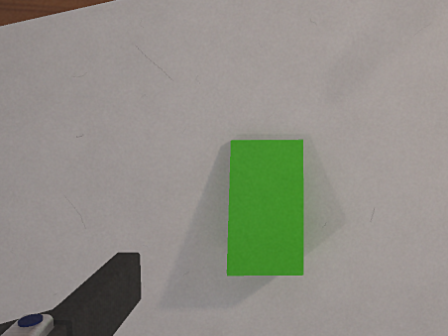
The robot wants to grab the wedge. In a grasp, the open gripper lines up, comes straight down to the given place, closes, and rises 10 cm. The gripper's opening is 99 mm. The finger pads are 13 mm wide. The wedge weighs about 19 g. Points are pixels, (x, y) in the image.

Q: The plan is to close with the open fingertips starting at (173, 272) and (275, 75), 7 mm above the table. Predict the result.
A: It slips out of the fingers as they lift.
